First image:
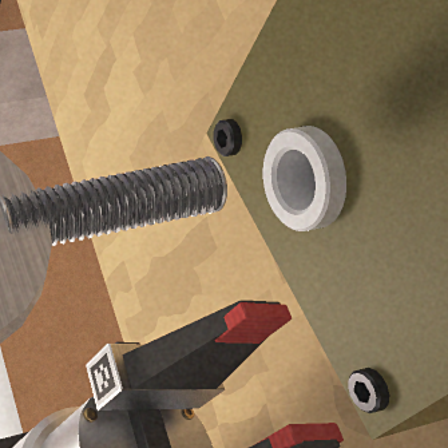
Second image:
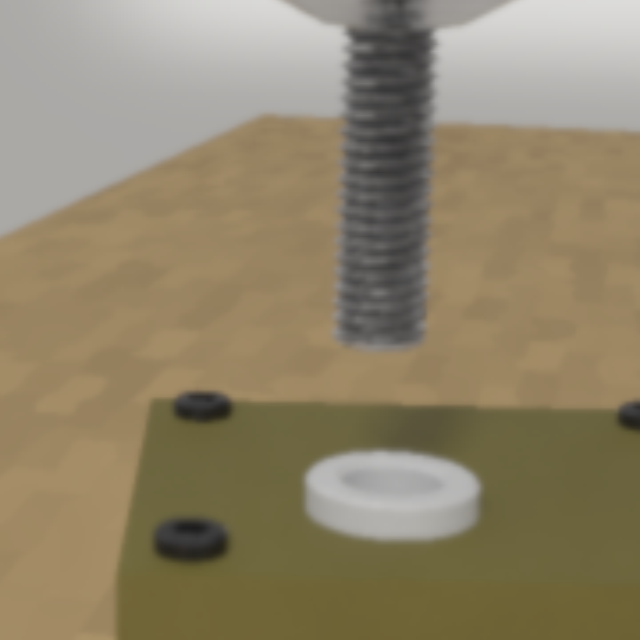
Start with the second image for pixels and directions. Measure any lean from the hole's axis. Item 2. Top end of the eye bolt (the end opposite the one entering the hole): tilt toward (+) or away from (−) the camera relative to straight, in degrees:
2.5°
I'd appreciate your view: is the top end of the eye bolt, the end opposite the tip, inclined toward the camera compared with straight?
Yes
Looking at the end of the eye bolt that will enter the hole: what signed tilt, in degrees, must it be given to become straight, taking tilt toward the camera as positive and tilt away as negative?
2.5°
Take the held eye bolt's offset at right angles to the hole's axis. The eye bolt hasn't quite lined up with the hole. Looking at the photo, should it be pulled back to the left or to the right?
It should be pulled back to the right.
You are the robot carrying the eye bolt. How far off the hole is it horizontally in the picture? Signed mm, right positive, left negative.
-1.7 mm
